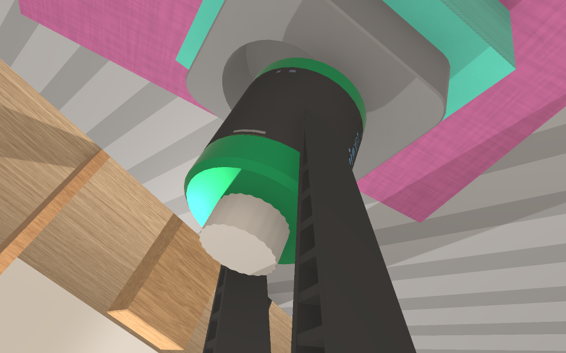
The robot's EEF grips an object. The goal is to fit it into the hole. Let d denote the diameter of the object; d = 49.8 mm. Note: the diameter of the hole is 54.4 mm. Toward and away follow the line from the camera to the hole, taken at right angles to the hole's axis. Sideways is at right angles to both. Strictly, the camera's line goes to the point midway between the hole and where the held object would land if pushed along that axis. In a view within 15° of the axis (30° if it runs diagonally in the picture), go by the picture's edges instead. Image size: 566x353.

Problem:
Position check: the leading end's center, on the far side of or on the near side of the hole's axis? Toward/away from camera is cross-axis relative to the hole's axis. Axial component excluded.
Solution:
Near side
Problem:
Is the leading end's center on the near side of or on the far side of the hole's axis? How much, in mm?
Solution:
9.2 mm to the near side
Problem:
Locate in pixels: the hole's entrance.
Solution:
(278,97)
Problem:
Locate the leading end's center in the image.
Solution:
(307,110)
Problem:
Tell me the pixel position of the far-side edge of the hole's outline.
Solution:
(259,136)
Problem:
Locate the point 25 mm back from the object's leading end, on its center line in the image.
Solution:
(288,148)
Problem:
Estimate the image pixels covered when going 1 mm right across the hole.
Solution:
2.3
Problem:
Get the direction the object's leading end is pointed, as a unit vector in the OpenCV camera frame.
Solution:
[0.32, -0.69, 0.65]
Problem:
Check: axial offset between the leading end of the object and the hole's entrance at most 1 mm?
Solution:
No
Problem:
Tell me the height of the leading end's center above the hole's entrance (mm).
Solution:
9.1
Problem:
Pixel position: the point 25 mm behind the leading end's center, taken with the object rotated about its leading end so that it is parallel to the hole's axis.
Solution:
(288,148)
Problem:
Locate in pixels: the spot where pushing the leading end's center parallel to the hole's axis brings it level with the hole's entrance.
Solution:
(313,98)
